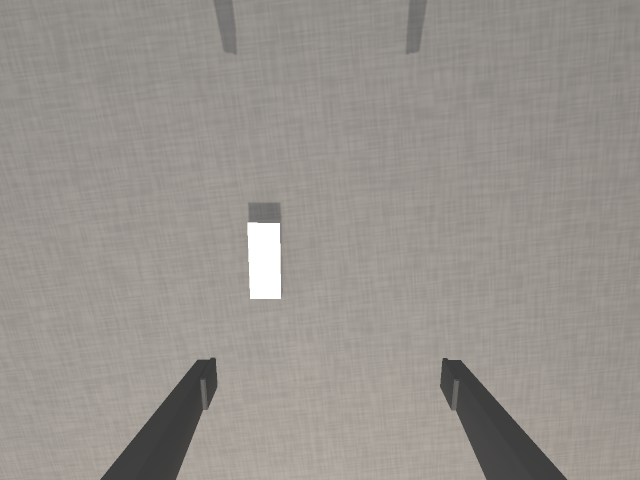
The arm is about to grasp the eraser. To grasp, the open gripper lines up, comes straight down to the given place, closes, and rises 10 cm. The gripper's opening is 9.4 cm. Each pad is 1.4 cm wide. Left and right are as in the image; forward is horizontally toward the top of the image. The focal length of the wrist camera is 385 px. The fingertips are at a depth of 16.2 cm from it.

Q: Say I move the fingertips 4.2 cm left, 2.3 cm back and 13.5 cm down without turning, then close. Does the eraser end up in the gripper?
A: Yes.
